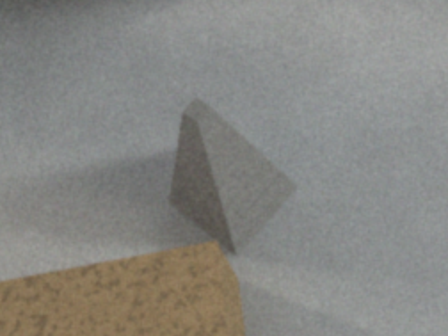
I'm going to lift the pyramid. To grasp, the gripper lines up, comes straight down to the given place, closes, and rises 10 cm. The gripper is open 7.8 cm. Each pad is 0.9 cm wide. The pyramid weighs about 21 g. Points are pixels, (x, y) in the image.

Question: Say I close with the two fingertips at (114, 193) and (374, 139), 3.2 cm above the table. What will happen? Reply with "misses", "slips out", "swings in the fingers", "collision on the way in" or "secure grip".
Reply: slips out
